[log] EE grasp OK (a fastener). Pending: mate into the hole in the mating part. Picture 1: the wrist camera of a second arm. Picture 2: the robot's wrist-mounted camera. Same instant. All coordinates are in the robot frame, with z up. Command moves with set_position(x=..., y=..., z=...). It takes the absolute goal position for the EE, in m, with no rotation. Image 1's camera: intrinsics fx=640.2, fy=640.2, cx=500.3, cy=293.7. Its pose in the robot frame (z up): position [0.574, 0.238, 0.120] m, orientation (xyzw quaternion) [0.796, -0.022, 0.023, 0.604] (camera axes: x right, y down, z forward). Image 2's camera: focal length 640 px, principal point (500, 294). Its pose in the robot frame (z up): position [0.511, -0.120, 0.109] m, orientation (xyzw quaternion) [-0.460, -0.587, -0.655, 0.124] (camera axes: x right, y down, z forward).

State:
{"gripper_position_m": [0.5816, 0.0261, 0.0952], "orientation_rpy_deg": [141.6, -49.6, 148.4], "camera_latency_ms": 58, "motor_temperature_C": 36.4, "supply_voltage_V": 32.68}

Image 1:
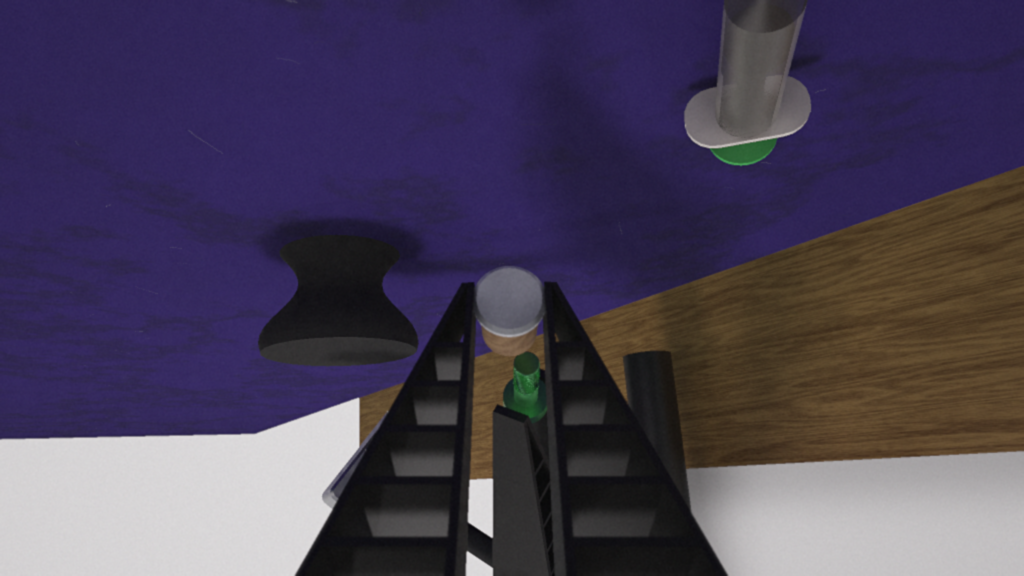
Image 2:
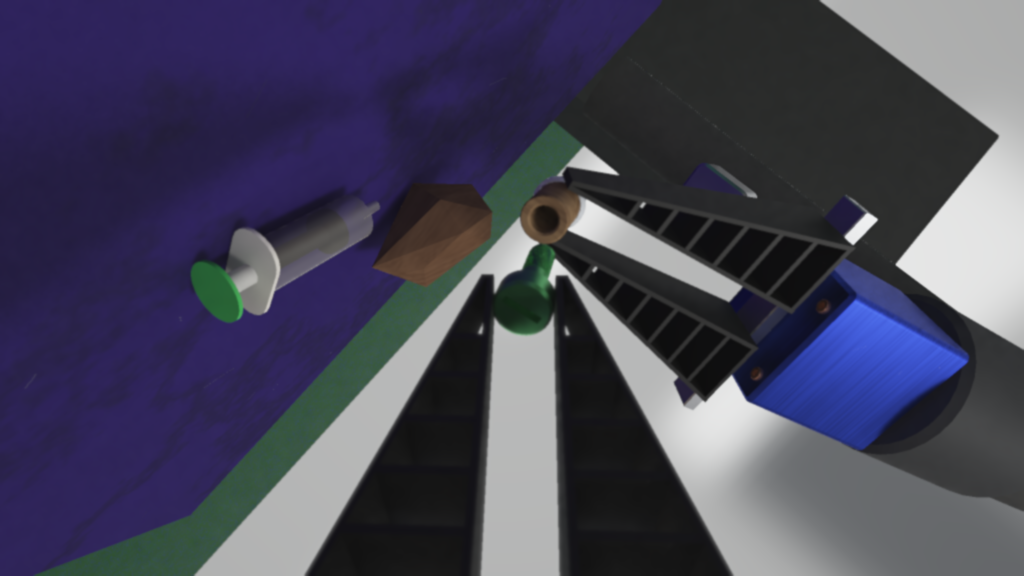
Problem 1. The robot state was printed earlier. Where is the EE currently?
[0.5816, 0.0261, 0.0952]
